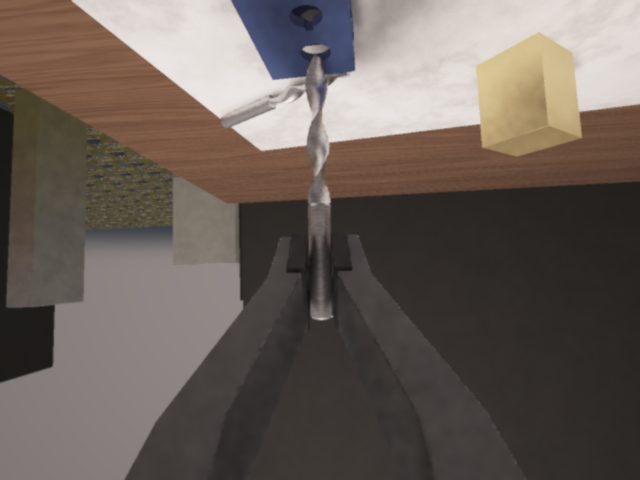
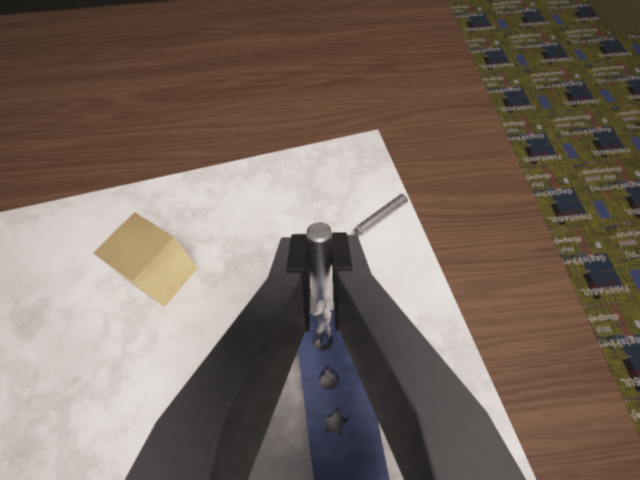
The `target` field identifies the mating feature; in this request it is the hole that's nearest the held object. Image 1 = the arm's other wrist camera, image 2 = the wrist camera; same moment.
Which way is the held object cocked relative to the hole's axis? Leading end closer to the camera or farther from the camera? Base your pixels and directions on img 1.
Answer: closer
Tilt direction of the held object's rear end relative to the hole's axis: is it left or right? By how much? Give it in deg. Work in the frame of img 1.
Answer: 1° left
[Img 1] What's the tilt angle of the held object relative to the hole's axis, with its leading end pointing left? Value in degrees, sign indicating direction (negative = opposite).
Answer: -1
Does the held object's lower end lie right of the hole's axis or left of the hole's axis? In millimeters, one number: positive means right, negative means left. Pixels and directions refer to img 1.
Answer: 0.0
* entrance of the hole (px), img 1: [315, 53]
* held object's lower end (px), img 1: [316, 60]
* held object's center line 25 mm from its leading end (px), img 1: [317, 125]
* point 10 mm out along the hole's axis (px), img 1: [316, 78]
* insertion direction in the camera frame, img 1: [-0.04, -0.99, 0.10]
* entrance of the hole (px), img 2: [322, 340]
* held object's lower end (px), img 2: [322, 339]
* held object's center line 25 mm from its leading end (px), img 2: [322, 320]
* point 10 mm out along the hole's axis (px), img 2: [322, 335]
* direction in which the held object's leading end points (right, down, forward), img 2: [0.02, 0.59, 0.81]
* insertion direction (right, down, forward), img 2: [0.03, 0.47, 0.88]
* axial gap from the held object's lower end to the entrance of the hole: 2.9 mm
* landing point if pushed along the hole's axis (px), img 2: [322, 340]
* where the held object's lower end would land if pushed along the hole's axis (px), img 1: [315, 53]
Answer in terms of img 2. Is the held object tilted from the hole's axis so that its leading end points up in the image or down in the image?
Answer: down
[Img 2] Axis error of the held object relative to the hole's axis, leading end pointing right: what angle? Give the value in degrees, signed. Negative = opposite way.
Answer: -1
